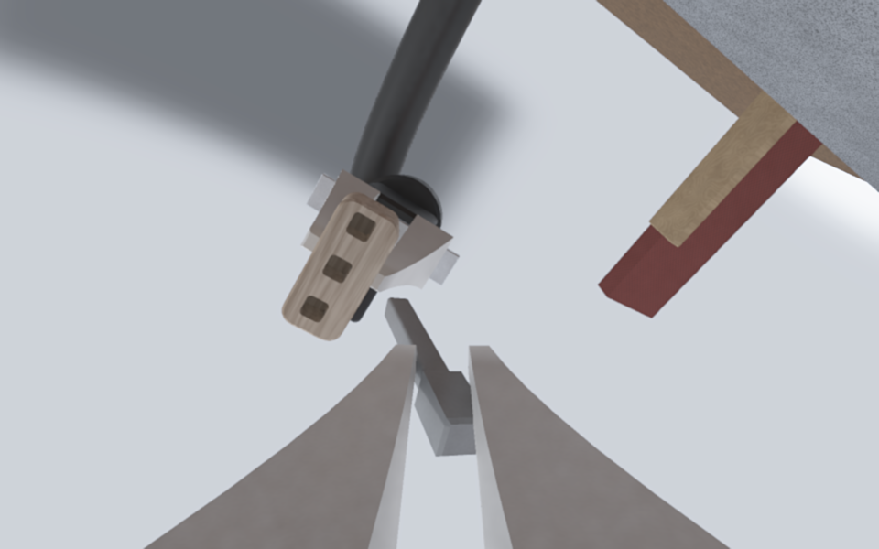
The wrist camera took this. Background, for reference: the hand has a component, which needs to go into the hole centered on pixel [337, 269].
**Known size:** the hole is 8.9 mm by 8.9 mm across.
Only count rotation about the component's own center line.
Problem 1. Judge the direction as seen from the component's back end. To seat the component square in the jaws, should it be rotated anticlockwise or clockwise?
Anticlockwise

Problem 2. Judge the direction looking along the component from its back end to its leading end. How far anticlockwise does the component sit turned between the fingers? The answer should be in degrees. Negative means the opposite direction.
-14
